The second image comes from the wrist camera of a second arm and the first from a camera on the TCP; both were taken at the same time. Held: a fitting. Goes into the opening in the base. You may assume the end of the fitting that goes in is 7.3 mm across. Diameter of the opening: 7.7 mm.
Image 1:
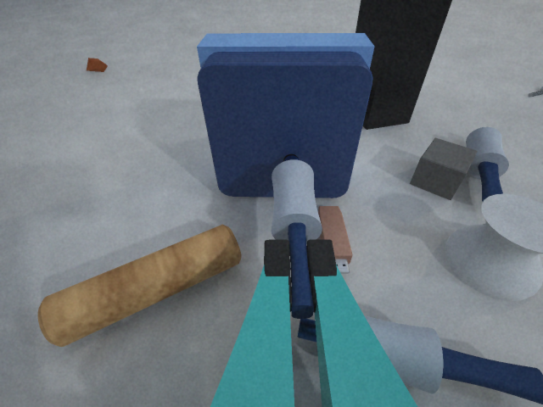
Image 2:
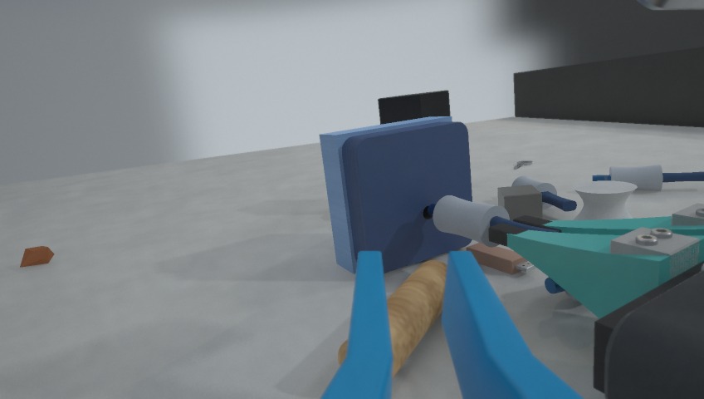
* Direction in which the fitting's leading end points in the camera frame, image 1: [0.00, -0.70, 0.71]
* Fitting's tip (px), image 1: (291, 160)
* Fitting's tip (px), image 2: (432, 209)
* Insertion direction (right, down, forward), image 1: [0.03, -0.69, 0.72]
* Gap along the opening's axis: 3.6 mm
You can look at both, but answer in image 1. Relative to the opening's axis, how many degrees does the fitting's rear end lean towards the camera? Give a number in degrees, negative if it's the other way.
-1
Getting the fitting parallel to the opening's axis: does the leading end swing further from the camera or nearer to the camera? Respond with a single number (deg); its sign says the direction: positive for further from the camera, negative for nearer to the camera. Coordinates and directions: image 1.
+1
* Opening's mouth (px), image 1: (291, 160)
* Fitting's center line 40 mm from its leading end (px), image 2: (484, 223)
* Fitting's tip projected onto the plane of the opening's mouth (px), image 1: (291, 156)
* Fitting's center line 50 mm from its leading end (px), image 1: (297, 237)
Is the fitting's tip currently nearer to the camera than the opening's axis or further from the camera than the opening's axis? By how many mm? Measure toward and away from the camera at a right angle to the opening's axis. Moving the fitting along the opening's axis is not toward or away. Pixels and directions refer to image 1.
Nearer, 2.3 mm
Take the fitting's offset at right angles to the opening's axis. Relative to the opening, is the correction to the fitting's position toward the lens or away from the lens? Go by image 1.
Away from the lens
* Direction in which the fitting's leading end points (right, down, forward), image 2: [-0.50, -0.15, 0.85]
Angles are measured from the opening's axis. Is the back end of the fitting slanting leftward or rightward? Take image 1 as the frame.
It slants rightward.
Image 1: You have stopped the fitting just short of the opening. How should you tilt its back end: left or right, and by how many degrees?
Left, 2°
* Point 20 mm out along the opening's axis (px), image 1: (291, 184)
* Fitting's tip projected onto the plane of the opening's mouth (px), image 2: (428, 208)
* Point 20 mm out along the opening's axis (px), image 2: (451, 218)
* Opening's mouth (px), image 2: (428, 212)
